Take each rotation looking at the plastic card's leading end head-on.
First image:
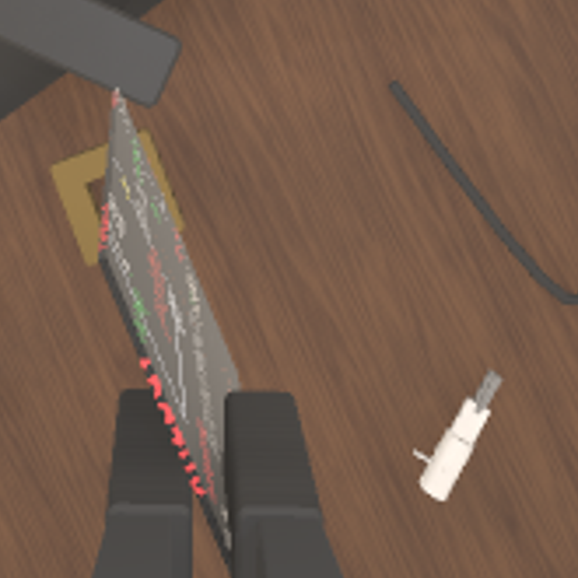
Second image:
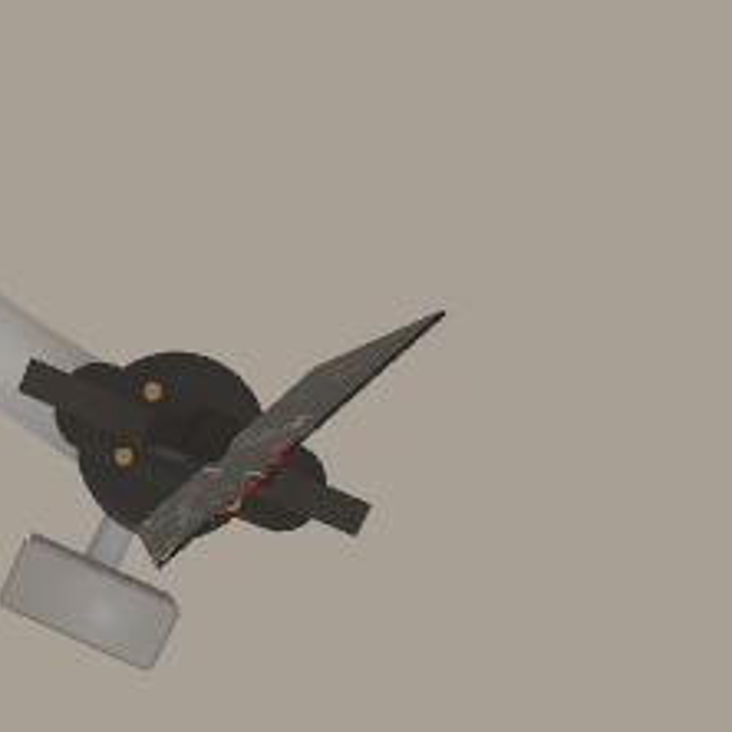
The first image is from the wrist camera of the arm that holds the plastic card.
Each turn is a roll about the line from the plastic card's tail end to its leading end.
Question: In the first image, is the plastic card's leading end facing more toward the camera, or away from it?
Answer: away

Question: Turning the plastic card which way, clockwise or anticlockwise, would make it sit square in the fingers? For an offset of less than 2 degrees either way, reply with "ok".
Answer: anticlockwise
